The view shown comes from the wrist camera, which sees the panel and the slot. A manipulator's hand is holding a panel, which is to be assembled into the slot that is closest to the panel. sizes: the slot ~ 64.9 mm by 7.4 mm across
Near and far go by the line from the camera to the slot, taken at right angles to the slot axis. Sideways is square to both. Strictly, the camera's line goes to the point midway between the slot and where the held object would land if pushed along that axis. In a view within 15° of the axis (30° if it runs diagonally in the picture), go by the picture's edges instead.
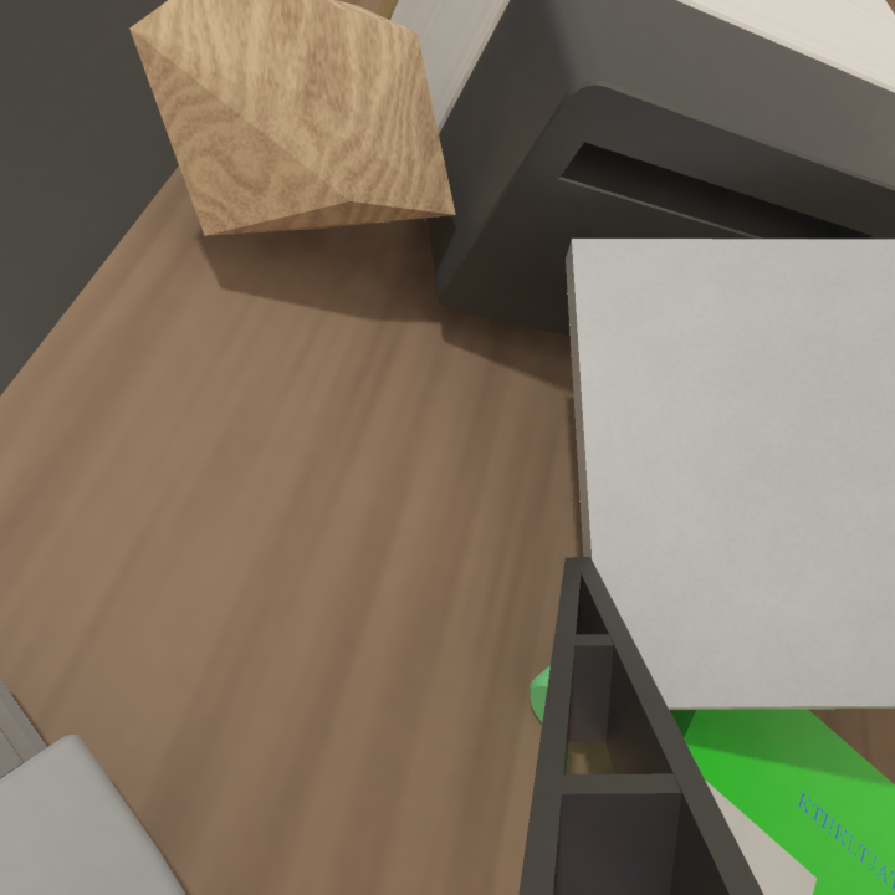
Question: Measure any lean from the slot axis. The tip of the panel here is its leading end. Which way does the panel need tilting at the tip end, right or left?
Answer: Left
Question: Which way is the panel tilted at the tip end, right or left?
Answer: Right
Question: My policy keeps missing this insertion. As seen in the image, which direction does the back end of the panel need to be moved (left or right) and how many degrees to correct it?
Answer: Right, 11 degrees
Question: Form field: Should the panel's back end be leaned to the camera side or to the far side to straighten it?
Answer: The back end should be leaned 9° to the camera side.
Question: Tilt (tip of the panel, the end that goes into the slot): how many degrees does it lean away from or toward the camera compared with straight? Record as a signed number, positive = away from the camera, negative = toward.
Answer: -9°
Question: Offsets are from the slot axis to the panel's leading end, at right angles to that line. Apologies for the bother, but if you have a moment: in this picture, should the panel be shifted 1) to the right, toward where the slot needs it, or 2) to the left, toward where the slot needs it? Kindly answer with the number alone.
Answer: 2
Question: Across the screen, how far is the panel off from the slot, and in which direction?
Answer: 1.6 mm to the right
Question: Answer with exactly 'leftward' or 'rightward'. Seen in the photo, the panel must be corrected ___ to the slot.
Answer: leftward
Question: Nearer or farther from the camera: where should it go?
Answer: nearer
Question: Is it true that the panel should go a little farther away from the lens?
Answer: No
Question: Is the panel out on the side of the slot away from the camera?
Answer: Yes
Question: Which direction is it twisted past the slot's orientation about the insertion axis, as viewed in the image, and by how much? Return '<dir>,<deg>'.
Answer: counterclockwise,24
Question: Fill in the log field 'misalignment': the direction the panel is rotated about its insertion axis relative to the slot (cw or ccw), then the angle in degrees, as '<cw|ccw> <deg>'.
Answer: ccw 24
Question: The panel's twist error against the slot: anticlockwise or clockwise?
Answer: The twist error is anticlockwise.
